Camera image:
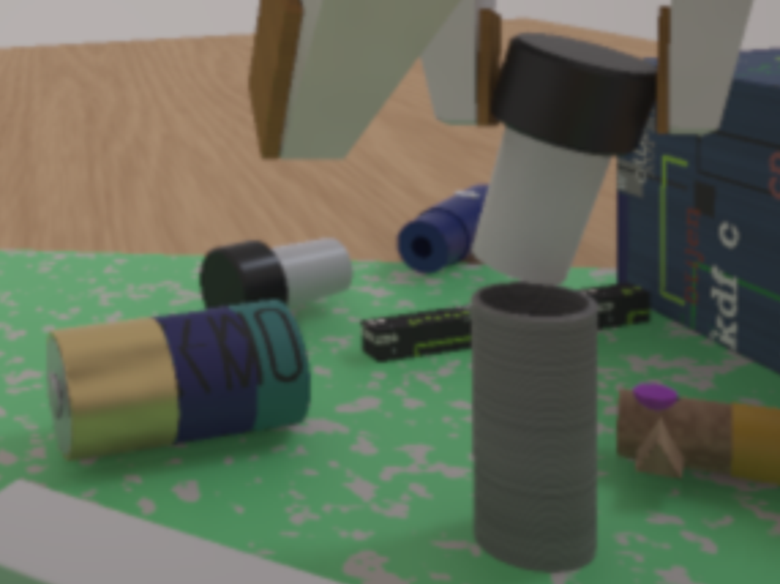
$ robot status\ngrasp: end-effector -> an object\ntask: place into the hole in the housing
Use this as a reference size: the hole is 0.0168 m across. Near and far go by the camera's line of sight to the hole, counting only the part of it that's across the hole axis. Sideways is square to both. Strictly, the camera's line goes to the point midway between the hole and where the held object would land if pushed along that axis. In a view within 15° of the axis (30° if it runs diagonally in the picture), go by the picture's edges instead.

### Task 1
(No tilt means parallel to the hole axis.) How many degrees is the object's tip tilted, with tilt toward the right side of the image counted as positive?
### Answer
-16°
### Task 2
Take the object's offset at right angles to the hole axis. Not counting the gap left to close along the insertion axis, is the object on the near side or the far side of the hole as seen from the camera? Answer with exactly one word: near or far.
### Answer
far
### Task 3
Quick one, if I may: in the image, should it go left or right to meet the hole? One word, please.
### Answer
right
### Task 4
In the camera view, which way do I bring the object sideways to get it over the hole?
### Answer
To the right
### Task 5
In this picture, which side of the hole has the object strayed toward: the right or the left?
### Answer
It has strayed toward the left.
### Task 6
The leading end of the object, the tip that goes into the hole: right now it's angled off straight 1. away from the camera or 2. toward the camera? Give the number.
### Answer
1
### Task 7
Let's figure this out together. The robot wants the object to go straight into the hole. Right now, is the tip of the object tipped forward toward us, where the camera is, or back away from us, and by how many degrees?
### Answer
Back away from us, 3 degrees.
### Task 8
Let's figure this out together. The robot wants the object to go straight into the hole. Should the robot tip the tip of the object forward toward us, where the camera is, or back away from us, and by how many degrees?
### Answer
Forward toward us, 3 degrees.
